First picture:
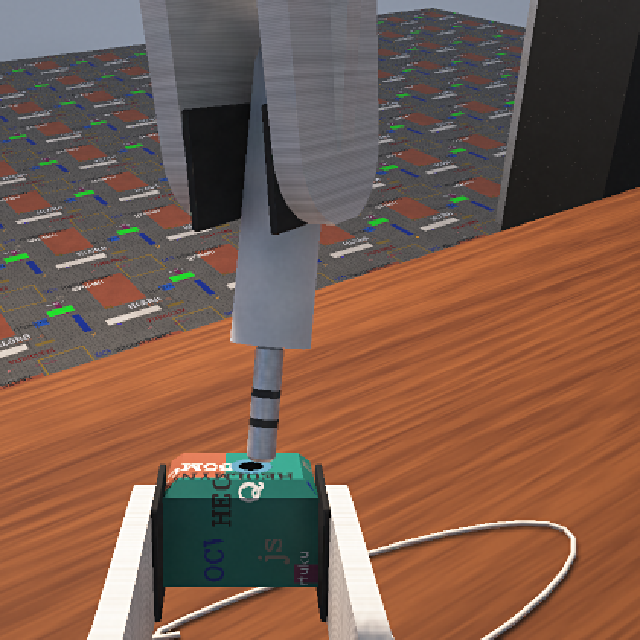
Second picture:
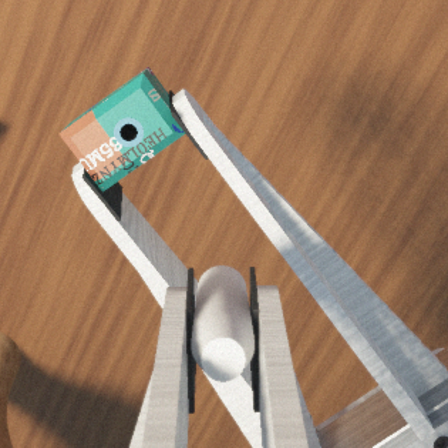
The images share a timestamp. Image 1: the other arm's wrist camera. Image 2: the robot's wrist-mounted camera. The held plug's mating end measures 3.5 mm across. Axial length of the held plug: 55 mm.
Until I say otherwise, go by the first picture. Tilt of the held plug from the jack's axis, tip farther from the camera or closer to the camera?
Closer
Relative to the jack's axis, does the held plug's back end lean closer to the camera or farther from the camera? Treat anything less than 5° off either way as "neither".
Farther
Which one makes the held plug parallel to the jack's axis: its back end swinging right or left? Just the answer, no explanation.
Left
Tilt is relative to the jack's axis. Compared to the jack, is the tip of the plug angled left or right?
Left.
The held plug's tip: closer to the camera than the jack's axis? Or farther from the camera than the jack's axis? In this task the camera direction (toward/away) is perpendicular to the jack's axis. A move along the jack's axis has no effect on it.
Closer
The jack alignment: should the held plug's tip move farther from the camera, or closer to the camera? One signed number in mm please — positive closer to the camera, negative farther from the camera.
-36
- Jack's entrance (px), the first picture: [251, 466]
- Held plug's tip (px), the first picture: [260, 460]
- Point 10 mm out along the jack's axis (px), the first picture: [251, 407]
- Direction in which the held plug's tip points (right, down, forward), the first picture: [-0.09, 1.00, -0.04]
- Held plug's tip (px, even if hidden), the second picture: [221, 274]
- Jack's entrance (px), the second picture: [128, 132]
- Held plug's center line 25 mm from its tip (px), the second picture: [222, 304]
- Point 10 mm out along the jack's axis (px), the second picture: [123, 141]
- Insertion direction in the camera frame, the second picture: [0.00, -0.14, 0.99]
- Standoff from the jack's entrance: 14 mm
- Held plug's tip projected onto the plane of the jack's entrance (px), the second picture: [221, 252]
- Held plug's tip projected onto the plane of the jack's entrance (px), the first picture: [260, 568]
